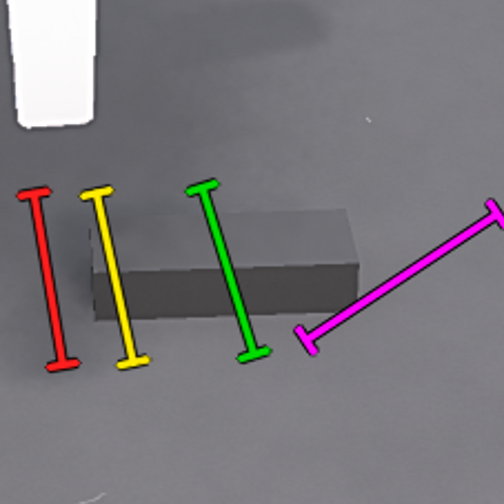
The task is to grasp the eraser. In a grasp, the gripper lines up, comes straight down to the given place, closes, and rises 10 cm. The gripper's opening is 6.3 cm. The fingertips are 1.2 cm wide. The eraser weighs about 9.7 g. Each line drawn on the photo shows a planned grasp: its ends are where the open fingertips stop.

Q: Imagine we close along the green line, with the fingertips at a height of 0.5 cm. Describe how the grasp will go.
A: It's held firmly, and lifts cleanly.
